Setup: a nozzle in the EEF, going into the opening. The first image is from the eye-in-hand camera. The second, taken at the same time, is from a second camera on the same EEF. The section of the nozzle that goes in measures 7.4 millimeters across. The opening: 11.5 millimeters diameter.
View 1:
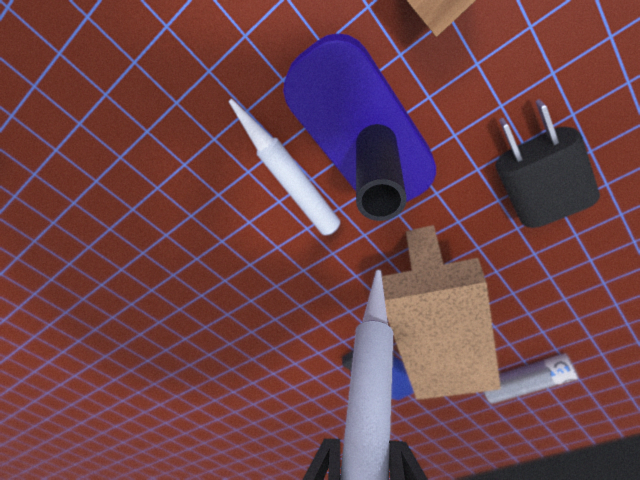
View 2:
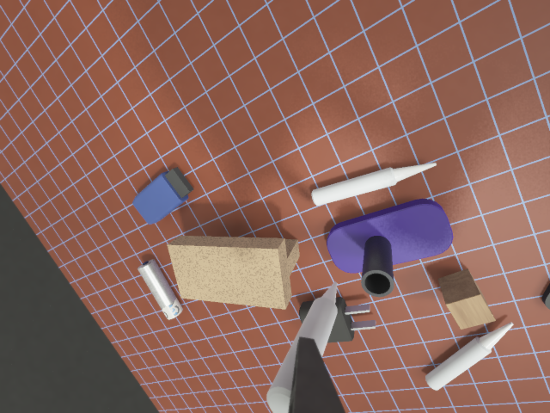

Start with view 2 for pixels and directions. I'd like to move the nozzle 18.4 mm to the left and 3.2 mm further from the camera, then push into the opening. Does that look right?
Not yet. That move goes the wrong way. Swing the nozzle's tail end 4° to the right and 6° further from the camera, pivoting on its tip. Shift the nozzle 18.4 mm to the right and 3.2 mm further from the camera. Then slide it straight in.
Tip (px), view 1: (378,271)
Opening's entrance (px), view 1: (381,200)
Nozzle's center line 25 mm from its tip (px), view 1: (373,343)
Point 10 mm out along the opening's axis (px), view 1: (382,221)
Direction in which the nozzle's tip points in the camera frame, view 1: [0.14, -0.69, 0.71]
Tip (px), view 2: (335,283)
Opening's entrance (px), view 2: (377,283)
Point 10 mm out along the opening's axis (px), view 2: (377,296)
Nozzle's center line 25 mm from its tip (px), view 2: (322,313)
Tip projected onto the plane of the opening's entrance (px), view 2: (338,271)
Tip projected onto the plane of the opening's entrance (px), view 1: (377,249)
